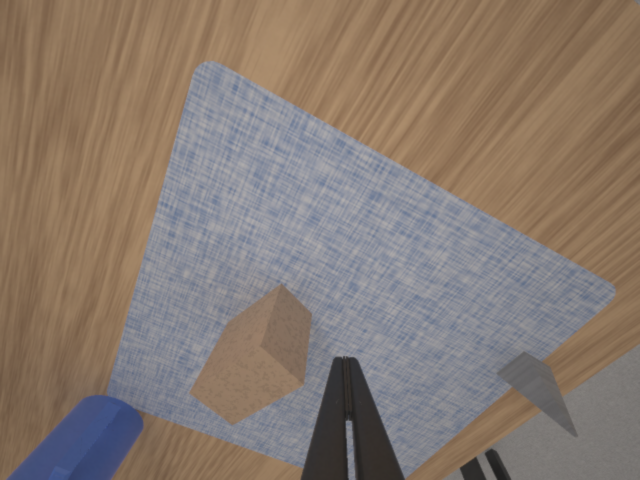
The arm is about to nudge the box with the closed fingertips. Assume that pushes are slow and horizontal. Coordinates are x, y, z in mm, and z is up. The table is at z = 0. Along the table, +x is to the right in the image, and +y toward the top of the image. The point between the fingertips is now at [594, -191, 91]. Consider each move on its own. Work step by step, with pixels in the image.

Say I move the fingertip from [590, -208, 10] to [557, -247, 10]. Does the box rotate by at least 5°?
Center of mass: [259, 347]
Path: [334, 292] to [294, 331]
Looking along the push, its line passes 20 mm left of the center of mass.
Pushing on the left turns it clockwise.
Answer: Yes

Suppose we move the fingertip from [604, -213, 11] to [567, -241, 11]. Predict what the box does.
Center of mass: [259, 347]
Path: [352, 299] to [305, 326]
Looking along the push, its line passes 19 mm left of the center of mass.
Pushing on the left turns it clockwise.
Answer: It slides, and turns clockwise by about 15° (seen from above).
